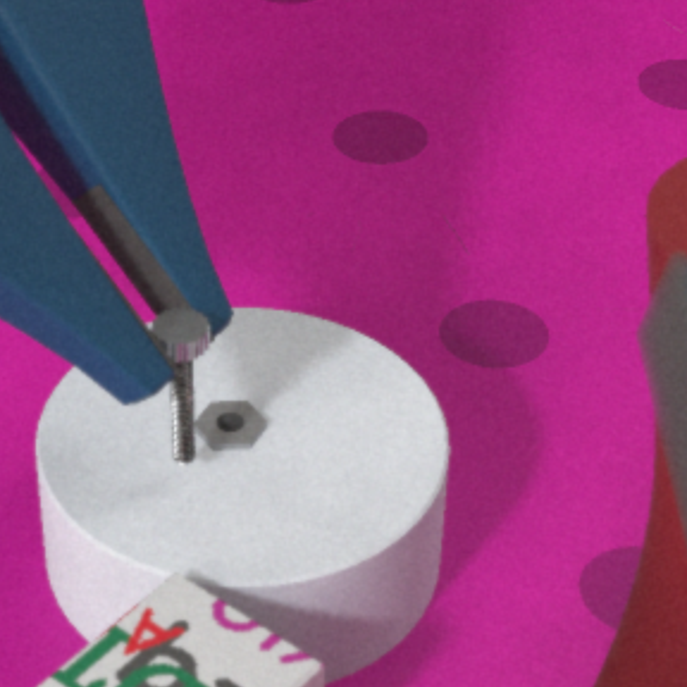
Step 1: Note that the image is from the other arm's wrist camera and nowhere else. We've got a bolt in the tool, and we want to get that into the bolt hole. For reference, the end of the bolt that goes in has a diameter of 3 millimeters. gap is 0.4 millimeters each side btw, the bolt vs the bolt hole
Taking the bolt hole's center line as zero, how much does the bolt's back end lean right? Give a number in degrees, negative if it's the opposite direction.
0

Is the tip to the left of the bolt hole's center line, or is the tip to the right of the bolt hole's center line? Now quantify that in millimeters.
Left, 6.1 mm

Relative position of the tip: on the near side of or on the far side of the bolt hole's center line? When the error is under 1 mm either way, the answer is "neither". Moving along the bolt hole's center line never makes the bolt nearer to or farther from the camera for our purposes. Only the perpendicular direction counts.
Near side

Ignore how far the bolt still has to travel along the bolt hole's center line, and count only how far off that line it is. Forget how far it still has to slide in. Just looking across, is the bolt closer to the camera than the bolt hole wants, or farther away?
closer

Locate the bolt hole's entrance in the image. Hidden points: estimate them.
(230,422)

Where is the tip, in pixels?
(184,457)

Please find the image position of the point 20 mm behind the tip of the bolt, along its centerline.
(180,340)

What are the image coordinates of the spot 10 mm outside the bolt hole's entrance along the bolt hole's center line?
(229,365)

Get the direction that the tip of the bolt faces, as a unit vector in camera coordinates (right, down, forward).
[0.09, 0.75, 0.65]

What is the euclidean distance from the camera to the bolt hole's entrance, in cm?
27.5 cm

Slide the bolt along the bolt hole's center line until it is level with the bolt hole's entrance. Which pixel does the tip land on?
(184,471)
